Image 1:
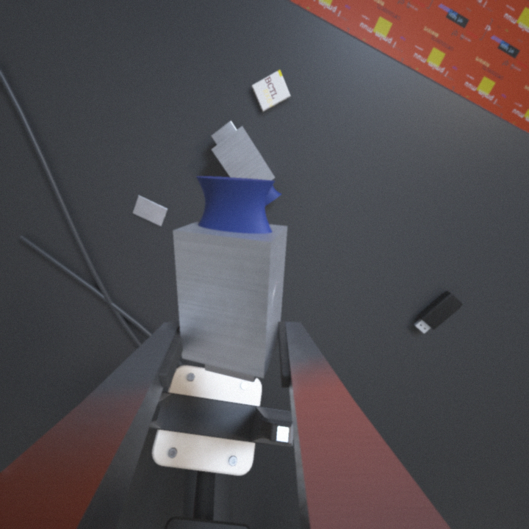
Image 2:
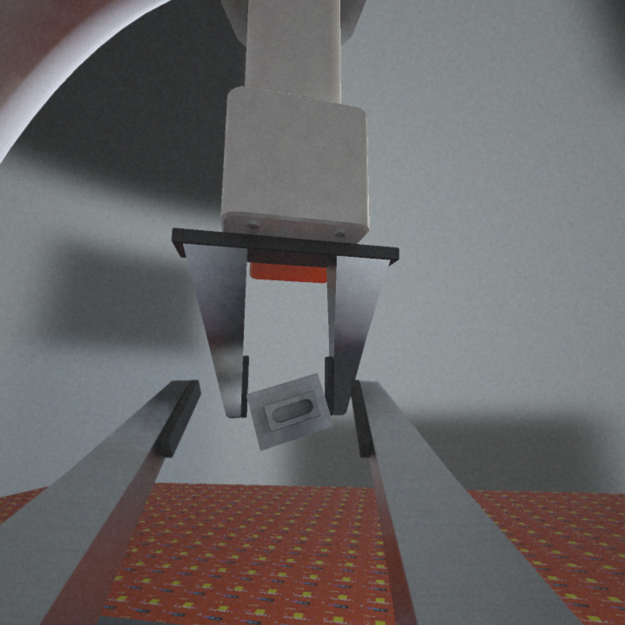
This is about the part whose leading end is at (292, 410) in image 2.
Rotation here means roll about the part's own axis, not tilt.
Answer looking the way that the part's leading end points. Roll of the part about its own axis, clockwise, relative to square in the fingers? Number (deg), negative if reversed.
16
